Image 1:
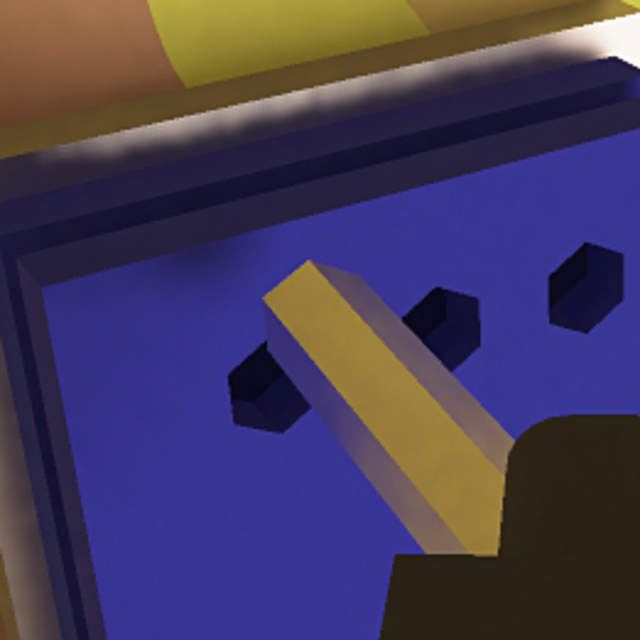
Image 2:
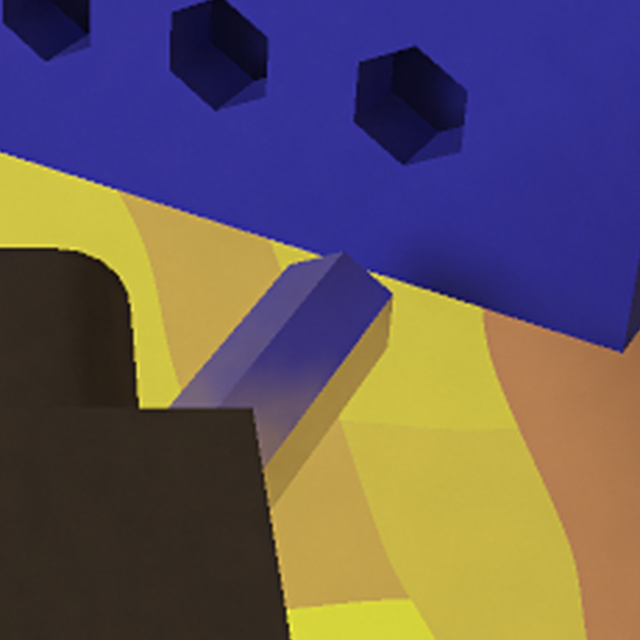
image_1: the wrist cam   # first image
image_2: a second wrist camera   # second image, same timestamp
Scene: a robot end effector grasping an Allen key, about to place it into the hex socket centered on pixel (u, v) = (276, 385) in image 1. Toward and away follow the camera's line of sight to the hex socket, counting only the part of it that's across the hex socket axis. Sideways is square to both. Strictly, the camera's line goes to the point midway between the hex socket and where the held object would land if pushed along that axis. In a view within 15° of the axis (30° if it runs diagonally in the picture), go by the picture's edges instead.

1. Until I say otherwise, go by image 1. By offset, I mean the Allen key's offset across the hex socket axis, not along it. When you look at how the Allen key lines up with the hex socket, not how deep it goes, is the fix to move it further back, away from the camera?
Yes
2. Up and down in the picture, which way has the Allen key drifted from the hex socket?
Up
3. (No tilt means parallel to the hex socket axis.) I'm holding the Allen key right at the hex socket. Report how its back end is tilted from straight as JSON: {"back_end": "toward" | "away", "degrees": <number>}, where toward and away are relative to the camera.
{"back_end": "toward", "degrees": 3}
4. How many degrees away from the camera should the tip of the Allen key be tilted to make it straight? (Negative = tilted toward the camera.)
-3°
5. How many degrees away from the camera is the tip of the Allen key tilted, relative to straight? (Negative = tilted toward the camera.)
3°
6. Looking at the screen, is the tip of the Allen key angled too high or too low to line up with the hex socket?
Too high
